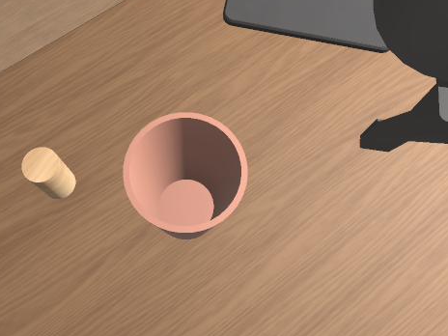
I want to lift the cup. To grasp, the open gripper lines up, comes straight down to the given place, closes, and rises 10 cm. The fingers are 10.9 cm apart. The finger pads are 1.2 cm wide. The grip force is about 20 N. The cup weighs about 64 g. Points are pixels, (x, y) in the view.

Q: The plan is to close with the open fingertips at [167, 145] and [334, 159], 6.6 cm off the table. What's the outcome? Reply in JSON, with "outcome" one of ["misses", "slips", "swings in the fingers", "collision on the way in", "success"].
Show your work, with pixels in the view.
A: Way in: a finger hits the cup at [165, 116].
Answer: {"outcome": "collision on the way in"}
